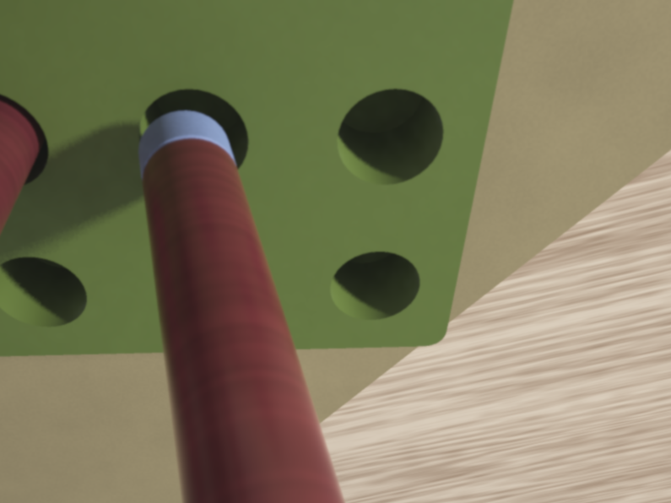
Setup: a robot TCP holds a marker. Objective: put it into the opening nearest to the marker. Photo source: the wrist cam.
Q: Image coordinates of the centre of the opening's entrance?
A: (194, 140)
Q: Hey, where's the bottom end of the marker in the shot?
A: (184, 150)
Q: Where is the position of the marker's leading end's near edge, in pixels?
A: (189, 113)
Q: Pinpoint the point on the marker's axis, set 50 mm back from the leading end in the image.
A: (226, 338)
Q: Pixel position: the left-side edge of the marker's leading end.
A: (144, 145)
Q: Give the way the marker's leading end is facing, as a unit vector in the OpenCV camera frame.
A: [-0.25, -0.64, 0.73]
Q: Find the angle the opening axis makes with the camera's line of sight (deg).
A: 29.4 degrees
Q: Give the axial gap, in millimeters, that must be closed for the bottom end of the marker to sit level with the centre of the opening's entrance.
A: 5 mm
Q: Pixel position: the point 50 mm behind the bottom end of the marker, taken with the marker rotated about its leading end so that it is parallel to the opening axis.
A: (151, 347)
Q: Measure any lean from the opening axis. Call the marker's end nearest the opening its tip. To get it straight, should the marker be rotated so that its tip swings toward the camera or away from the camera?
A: Toward the camera
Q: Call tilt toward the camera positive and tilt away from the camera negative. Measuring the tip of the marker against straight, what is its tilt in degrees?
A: -3.1°
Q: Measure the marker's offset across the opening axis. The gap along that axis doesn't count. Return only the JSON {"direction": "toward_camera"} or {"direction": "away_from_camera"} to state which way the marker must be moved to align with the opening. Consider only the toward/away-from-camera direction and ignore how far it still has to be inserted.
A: {"direction": "away_from_camera"}
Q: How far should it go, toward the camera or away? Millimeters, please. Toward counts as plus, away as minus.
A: -1 mm
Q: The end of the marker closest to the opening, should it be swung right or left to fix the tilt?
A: It should be swung right.
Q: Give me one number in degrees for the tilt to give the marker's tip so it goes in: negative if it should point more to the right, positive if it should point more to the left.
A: -10.5°
